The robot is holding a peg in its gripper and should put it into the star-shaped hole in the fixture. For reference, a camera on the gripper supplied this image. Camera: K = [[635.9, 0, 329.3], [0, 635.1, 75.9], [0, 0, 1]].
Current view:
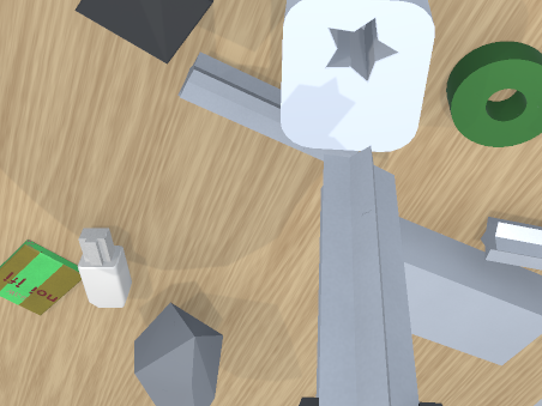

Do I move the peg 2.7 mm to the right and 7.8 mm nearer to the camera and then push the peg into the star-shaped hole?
Yes. It's already straight, so go ahead.
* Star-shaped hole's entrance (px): [359, 50]
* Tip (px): [354, 173]
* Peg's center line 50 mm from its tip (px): [361, 366]
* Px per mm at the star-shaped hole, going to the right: 3.4
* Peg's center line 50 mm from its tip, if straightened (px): [361, 361]
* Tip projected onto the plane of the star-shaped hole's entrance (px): [351, 72]
